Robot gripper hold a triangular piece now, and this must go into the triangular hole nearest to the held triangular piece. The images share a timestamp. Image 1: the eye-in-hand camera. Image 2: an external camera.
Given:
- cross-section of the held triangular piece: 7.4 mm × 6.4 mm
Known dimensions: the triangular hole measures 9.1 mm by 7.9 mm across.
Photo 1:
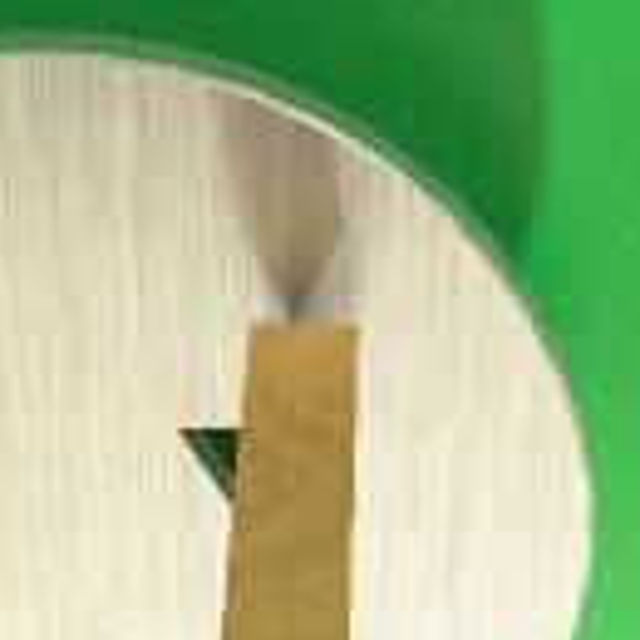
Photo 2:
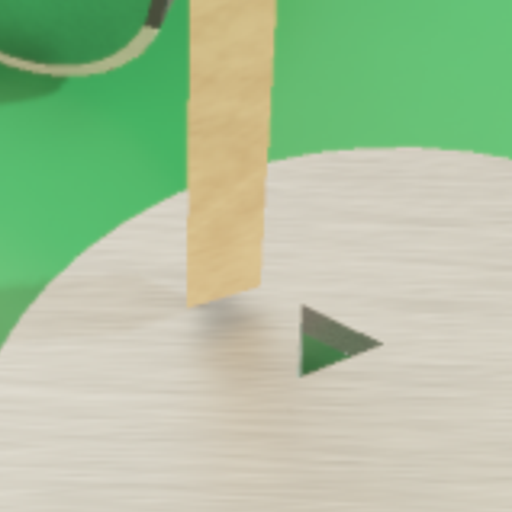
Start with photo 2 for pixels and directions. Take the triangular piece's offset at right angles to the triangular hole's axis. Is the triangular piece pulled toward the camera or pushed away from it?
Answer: pushed

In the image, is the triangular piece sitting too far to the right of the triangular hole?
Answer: No

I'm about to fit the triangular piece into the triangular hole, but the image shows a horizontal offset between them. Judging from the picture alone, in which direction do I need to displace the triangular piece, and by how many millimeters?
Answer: Right, 9.9 mm.

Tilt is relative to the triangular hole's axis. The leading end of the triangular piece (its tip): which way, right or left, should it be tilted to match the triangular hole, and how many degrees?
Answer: Right, 5°

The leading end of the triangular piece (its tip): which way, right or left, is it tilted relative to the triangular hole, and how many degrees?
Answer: Left, 5°

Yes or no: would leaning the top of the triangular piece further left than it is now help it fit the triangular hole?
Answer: yes
